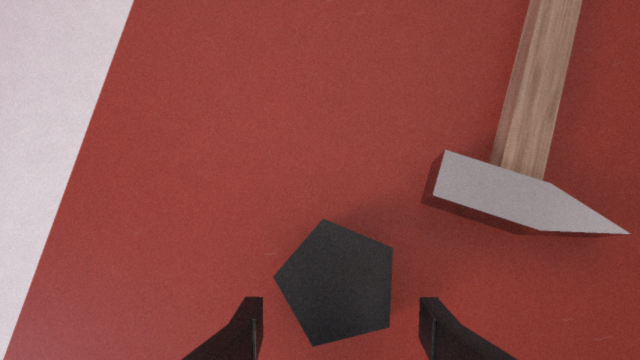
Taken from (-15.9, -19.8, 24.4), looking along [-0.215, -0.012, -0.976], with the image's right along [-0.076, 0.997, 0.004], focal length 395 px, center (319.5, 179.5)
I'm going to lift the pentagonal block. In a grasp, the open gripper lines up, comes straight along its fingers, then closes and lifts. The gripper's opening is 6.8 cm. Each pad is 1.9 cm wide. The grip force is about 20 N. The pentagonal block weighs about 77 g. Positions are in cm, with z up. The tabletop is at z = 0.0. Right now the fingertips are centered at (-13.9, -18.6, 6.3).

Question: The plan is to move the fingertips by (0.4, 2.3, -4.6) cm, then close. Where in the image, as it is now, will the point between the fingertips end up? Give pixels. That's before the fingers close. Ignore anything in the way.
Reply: (378, 317)

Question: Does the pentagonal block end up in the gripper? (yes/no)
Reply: no
